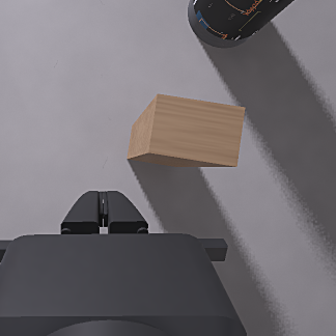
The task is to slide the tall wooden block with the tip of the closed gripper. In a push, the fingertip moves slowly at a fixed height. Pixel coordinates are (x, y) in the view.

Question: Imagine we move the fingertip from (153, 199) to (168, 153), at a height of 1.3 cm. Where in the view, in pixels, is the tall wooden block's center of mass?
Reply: (169, 140)

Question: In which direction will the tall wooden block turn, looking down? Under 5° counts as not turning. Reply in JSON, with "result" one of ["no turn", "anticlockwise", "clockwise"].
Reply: {"result": "anticlockwise"}
